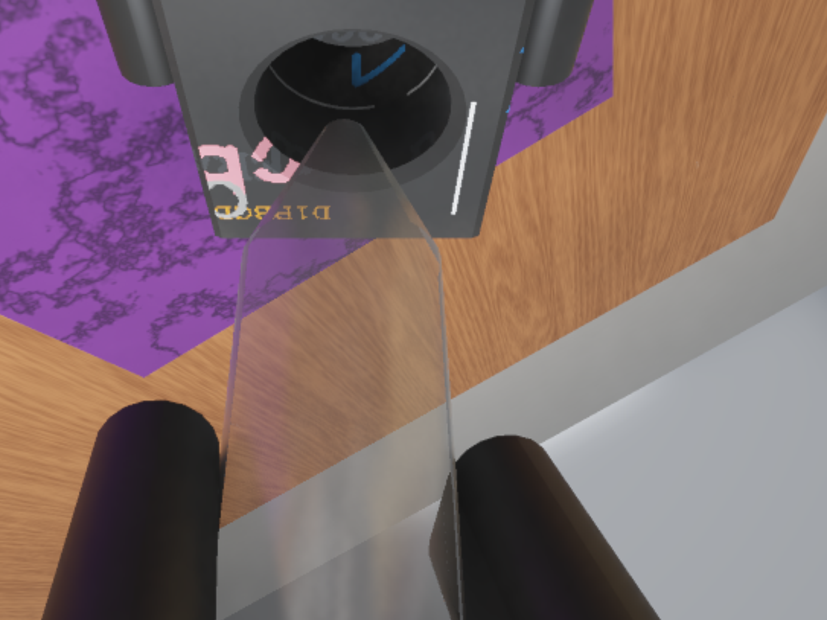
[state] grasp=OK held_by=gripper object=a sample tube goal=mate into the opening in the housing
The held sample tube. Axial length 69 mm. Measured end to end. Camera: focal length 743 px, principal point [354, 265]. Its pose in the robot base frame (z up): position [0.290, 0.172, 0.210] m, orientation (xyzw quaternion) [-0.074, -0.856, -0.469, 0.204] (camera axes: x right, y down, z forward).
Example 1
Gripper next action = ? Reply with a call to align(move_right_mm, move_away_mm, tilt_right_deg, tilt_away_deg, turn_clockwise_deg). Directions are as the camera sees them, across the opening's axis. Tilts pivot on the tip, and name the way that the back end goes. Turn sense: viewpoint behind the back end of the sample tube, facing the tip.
align(1.1, 0.3, 0, 0, 0)
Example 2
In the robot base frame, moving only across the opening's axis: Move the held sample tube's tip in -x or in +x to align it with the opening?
-x
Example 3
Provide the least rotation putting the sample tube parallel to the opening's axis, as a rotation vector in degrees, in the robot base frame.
[0, 0, 0]
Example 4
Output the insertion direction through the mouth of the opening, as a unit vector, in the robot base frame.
[-0.42, 0.00, -0.91]
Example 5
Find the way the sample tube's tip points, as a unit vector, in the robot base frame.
[-0.43, 0.00, -0.90]
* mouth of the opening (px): [352, 121]
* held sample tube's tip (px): [344, 134]
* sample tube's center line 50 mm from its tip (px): [336, 513]
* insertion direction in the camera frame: [0.00, -0.83, 0.55]
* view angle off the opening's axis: 45.6 degrees
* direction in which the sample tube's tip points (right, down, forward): [0.01, -0.83, 0.55]
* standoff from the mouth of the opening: 2.9 mm
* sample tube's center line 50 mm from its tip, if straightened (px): [340, 513]
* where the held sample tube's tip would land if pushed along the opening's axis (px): [344, 119]
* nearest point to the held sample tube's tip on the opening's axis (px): [352, 136]
